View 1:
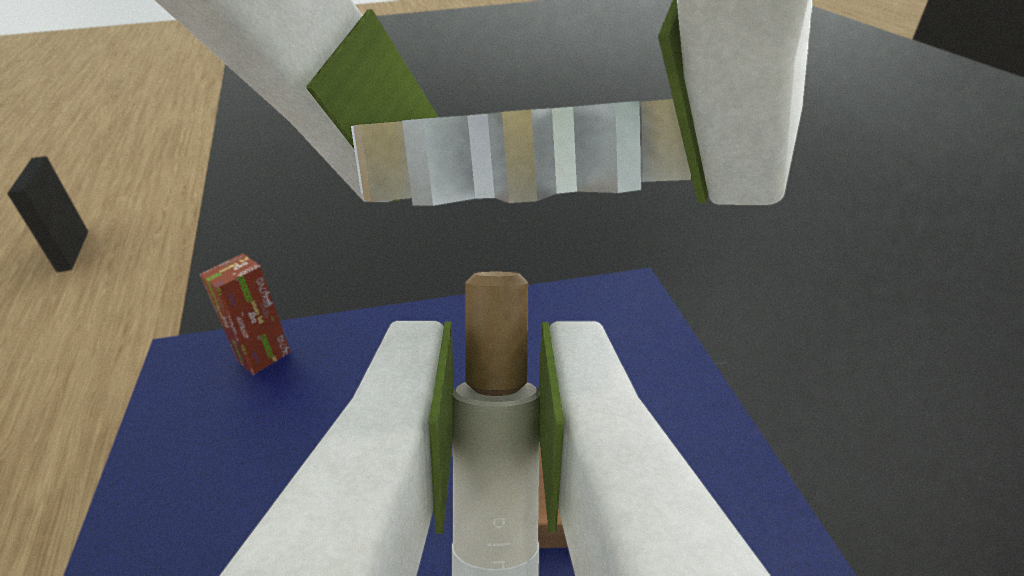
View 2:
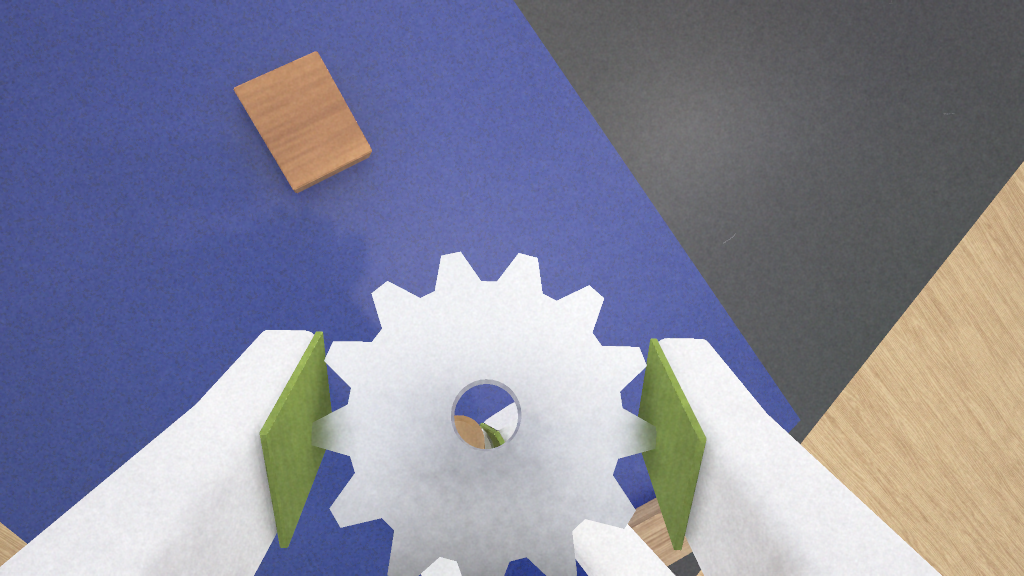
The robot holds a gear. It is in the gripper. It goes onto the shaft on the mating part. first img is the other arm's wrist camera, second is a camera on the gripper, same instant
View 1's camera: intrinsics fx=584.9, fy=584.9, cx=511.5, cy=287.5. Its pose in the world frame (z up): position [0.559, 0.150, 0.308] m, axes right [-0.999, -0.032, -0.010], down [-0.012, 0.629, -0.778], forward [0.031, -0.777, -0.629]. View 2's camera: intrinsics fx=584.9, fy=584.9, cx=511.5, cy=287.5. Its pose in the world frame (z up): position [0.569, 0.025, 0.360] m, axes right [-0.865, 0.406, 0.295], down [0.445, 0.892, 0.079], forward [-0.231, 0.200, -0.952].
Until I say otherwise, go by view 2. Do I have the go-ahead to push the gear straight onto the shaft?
No. Tilt the gear's back end 10° up in the image, pivoting on its leading end. Shift the gear 6 mm left and 2 mm down in the image. Then slide it straight on.
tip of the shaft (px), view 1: [496, 273]
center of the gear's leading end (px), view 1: [532, 178]
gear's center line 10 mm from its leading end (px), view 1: [527, 114]
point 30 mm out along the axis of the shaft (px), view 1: [497, 90]
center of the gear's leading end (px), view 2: [486, 416]
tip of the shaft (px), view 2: [457, 440]
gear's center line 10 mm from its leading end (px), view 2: [486, 414]
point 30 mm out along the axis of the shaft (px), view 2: [448, 408]
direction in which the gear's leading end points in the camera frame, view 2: [-0.05, 0.23, 0.97]
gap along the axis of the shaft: 16 mm
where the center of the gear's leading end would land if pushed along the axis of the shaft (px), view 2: [486, 432]
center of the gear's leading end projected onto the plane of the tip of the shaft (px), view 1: [530, 275]
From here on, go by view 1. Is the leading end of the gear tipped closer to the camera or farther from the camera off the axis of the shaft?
farther
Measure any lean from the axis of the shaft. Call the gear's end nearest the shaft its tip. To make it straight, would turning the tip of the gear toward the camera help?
Yes
